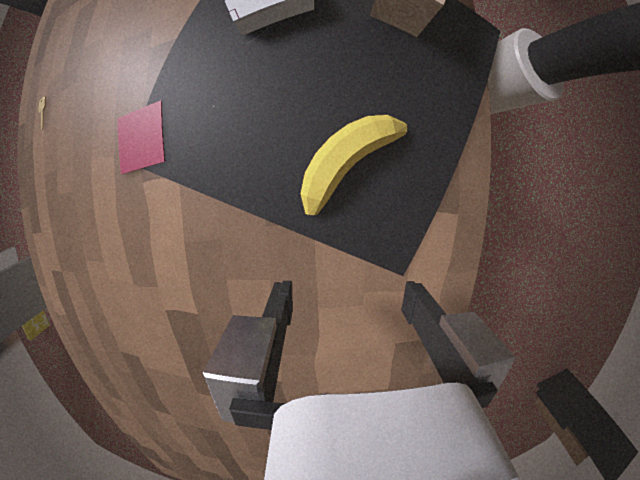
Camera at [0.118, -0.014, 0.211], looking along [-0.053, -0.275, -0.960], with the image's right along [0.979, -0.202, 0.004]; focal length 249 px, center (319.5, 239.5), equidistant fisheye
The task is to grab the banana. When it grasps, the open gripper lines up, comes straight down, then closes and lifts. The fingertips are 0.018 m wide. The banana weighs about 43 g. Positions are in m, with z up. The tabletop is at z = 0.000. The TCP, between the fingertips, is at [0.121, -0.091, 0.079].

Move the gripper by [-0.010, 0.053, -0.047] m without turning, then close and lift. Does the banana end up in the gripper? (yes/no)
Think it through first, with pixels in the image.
Open fingertips: [269, 203] and [363, 204]
Their height above the table: 0.032 m
Way in: clear.
Between the pads: nothing. They close 0.010 m short of it.
Answer: no

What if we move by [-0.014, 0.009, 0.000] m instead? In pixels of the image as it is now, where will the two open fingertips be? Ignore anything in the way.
[266, 287] and [380, 289]

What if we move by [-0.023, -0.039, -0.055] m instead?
[284, 307] and [362, 308]

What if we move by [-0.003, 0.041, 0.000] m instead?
[269, 233] and [392, 236]

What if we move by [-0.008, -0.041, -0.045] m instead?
[300, 313] and [381, 313]

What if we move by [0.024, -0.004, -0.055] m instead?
[328, 261] and [409, 262]

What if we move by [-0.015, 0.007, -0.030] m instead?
[274, 270] and [370, 272]

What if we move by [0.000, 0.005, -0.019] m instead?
[293, 275] and [394, 276]

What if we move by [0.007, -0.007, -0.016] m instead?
[307, 291] and [406, 290]
